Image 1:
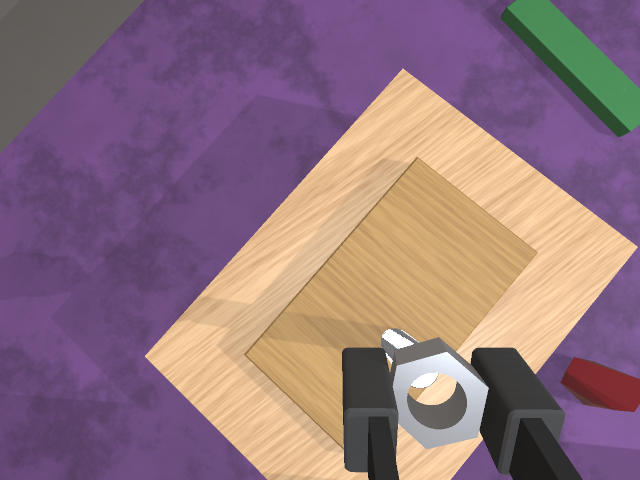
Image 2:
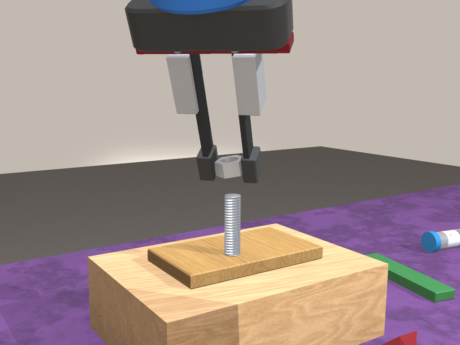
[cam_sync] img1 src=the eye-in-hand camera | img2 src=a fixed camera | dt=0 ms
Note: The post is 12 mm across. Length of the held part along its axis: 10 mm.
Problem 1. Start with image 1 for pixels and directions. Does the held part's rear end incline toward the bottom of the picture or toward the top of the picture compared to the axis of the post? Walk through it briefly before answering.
Leading end at (429, 380)
10 mm back along its center line: (436, 400)
If it were straight, that would be at (441, 393)
The difference has a component of 7.9 px toward the bottom of the picture
At about 4.85 px/mm, that's 7.9 / 4.85 = 1.6 mm
Its rear end leans asin(1.6 / 10) = 9° that way, so its leading end points toward the top of the picture
Final answer: down
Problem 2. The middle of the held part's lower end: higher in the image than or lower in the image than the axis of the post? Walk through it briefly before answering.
Leading end at (429, 380), post at (419, 367)
Gap along the axis ≈ 15.2 mm
Pushed straight on, it lands at (415, 365)
Its miss has a component of 2.3 px toward the top of the picture
Scale that way ≈ 3.6 px/mm
Offset = 2.3 / 3.6 = 0.6 mm
Final answer: higher
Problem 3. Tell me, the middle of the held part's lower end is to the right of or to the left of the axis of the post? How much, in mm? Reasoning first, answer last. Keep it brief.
Leading end at (429, 380), post at (419, 367)
Gap along the axis ≈ 15.2 mm
Pushed straight on, it lands at (415, 365)
Its miss has a component of 3.5 px to the left
Scale that way ≈ 3.51 px/mm
Offset = 3.5 / 3.51 = 1.0 mm
Final answer: left, 1.0 mm
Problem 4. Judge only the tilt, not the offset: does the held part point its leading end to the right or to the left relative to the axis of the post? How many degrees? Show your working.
Leading end at (429, 380)
10 mm back along its center line: (436, 400)
If it were straight, that would be at (441, 393)
The difference has a component of 5.5 px to the left
At about 4.7 px/mm, that's 5.5 / 4.7 = 1.2 mm
Its rear end leans asin(1.2 / 10) = 7° that way, so its leading end points to the right
Final answer: right, 7°
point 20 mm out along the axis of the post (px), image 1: (439, 389)
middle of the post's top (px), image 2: (232, 195)
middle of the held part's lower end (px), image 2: (231, 173)
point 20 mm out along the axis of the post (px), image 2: (232, 166)
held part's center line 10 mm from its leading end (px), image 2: (229, 159)
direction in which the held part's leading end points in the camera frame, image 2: [0.15, 0.94, 0.29]
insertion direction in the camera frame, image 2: [-0.01, 0.99, 0.17]
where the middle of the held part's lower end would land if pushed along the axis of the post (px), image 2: (231, 194)
